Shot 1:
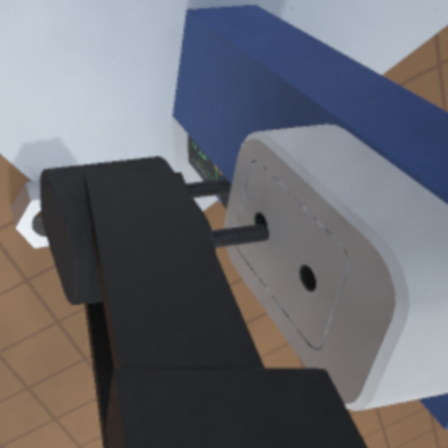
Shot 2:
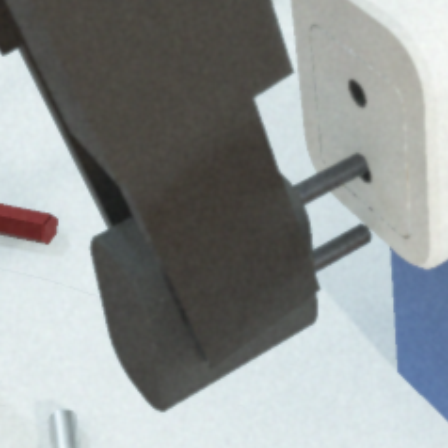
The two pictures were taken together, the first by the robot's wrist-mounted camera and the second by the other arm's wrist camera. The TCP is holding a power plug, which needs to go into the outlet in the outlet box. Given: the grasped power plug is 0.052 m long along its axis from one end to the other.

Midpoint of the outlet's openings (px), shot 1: [282, 249]
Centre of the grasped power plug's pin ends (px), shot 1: [245, 207]
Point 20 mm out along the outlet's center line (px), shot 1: [205, 260]
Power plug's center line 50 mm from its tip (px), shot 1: [63, 231]
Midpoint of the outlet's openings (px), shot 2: [360, 132]
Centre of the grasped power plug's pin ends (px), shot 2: [365, 197]
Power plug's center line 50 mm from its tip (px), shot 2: [137, 321]
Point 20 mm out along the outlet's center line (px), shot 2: [271, 178]
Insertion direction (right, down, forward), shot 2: [0.75, -0.38, 0.54]
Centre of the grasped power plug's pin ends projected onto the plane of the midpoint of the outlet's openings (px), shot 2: [365, 197]
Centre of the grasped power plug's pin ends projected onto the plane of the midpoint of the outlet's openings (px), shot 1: [246, 207]
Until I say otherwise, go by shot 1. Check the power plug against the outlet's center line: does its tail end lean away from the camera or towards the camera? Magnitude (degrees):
0°
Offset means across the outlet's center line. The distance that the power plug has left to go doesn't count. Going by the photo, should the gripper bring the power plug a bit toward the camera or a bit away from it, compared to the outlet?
A bit toward the camera, 12 mm.
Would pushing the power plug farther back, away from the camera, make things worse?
Yes
